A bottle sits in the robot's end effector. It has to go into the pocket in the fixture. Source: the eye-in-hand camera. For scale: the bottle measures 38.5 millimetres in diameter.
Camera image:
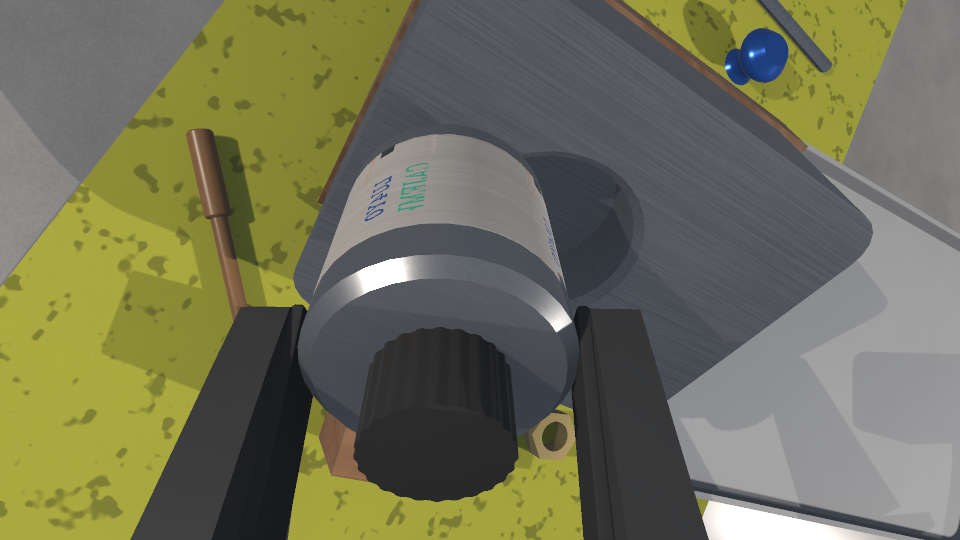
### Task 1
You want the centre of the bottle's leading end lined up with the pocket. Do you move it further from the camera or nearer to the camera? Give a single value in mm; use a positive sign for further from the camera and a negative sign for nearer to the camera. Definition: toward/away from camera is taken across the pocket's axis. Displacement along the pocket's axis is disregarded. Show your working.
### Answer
Leading end at (448, 211), pocket at (541, 244)
Gap along the axis ≈ 7.2 mm
Pushed straight in, it lands at (449, 193)
Its miss has a component of 55.1 px nearer to the camera
Scale that way ≈ 3.75 px/mm
Offset = 55.1 / 3.75 = 14.7 mm
=> 14.7

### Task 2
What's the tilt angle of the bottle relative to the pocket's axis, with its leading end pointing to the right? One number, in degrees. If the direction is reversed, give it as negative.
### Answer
-2

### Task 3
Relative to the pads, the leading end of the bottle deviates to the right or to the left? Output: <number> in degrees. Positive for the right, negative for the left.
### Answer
-2

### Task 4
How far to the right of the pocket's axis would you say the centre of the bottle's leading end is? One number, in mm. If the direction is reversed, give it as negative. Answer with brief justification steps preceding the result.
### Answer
Leading end at (448, 211), pocket at (541, 244)
Gap along the axis ≈ 7.2 mm
Pushed straight in, it lands at (449, 193)
Its miss has a component of 89.0 px to the left
Scale that way ≈ 4.5 px/mm
Offset = 89.0 / 4.5 = 19.8 mm
=> -19.8

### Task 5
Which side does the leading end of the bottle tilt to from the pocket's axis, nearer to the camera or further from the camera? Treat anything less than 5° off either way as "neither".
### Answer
neither

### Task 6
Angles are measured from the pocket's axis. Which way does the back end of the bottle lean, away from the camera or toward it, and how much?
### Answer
Toward the camera, 3 degrees.
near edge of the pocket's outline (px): (543, 160)
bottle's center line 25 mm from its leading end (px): (444, 289)
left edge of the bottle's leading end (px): (364, 217)
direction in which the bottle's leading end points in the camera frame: [-0.03, -0.60, 0.80]
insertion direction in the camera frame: [-0.01, -0.64, 0.77]
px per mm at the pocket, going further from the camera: 3.5
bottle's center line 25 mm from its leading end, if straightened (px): (441, 294)
